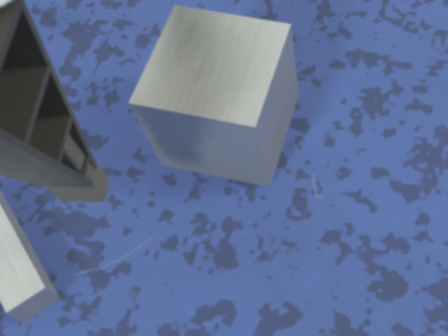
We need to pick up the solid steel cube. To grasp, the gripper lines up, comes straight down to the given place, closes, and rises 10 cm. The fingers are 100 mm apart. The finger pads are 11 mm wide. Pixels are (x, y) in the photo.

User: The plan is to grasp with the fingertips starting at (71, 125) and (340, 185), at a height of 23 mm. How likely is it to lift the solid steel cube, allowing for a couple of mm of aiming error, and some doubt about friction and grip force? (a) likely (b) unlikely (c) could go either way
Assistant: c
